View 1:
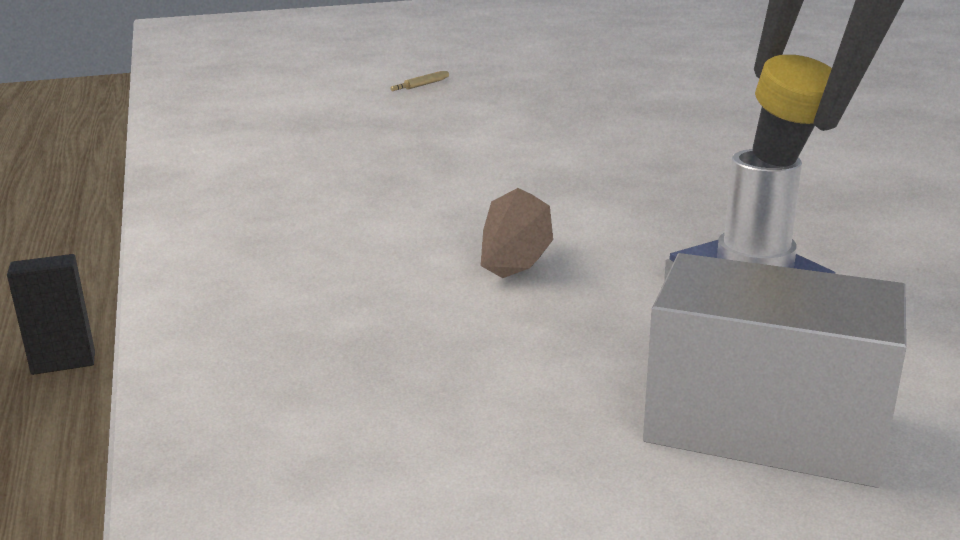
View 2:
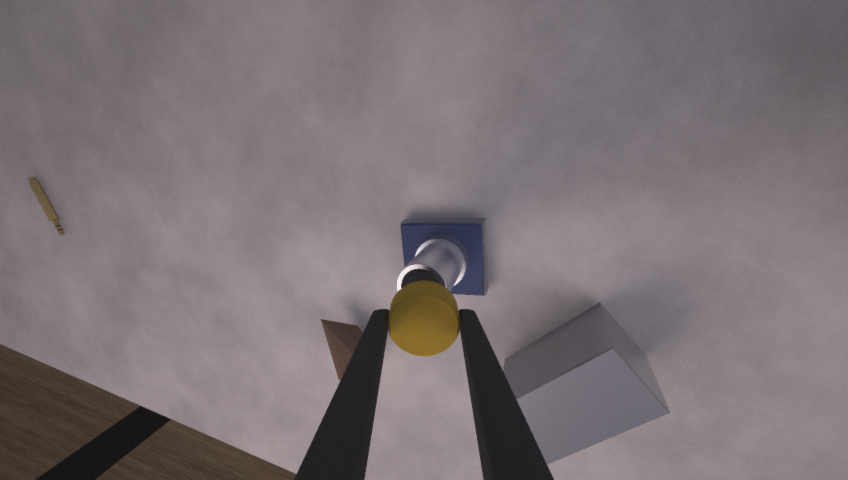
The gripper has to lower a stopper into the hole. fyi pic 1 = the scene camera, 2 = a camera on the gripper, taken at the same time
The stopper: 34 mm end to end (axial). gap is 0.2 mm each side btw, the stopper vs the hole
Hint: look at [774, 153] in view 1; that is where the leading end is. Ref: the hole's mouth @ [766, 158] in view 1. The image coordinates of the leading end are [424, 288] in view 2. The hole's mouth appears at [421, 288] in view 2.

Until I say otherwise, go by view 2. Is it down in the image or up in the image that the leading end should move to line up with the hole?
down
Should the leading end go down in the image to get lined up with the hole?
yes
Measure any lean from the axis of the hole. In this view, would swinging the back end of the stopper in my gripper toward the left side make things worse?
No
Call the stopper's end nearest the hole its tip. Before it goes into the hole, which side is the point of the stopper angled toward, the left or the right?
It's angled toward the left.
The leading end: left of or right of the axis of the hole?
right
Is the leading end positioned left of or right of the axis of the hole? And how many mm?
right, 2.2 mm
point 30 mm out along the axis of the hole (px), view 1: [775, 78]
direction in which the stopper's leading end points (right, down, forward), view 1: [-0.12, 0.75, 0.65]
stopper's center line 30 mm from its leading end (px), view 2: [424, 321]
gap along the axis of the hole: 2.6 mm
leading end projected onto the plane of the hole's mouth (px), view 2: [425, 286]
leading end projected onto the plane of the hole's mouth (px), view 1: [773, 160]
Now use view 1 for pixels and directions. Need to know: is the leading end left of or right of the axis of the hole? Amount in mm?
right, 2.5 mm
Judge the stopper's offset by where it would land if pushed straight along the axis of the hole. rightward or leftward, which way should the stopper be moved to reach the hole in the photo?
leftward
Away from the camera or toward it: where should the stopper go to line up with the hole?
Away from it
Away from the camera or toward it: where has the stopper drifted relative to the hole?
Toward it
